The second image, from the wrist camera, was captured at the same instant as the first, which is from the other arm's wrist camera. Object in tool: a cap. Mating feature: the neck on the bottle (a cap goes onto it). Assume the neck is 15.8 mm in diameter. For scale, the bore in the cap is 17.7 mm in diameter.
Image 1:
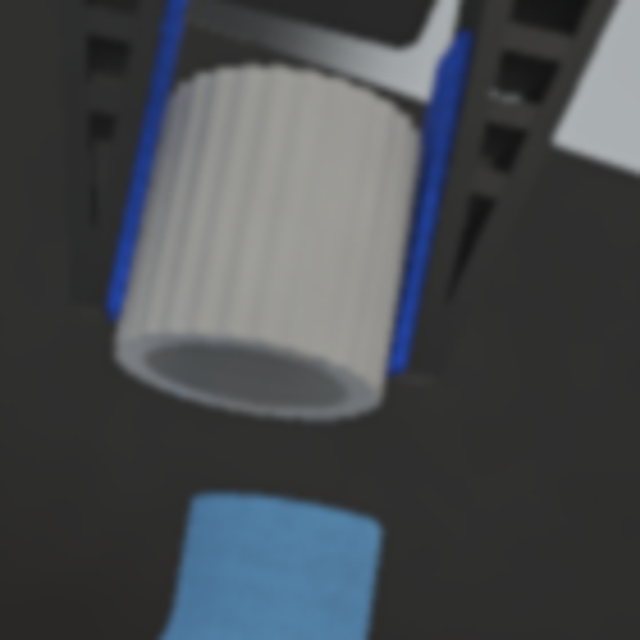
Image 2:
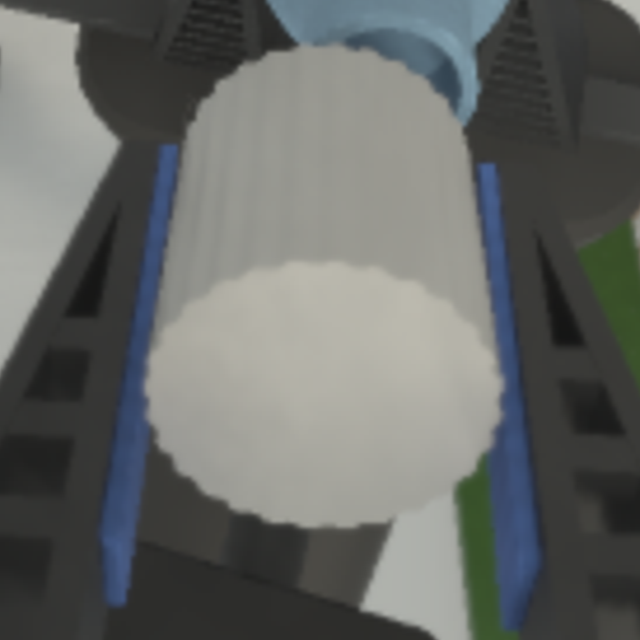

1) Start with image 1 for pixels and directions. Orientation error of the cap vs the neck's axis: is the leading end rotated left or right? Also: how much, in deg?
1° left
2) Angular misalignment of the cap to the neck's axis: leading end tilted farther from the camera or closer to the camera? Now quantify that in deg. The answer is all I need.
2° closer
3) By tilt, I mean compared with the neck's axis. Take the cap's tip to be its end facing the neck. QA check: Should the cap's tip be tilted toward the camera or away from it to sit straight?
The tip should be tilted 2° away from the camera.
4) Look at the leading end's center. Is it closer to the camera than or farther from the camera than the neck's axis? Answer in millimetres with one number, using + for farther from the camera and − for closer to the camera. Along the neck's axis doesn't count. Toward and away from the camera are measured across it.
0.1
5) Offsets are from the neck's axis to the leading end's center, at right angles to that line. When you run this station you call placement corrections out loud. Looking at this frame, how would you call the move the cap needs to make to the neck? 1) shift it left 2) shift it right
2
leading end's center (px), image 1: (246, 378)
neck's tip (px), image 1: (286, 513)
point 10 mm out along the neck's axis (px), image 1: (304, 397)
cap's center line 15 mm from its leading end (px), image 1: (276, 215)
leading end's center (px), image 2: (325, 164)
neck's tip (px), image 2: (387, 89)
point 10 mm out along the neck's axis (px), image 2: (388, 169)
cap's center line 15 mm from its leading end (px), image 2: (323, 309)
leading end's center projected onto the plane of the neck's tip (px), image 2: (330, 79)
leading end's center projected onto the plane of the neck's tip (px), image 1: (225, 503)
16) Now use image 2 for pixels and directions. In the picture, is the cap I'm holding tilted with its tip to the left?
Yes
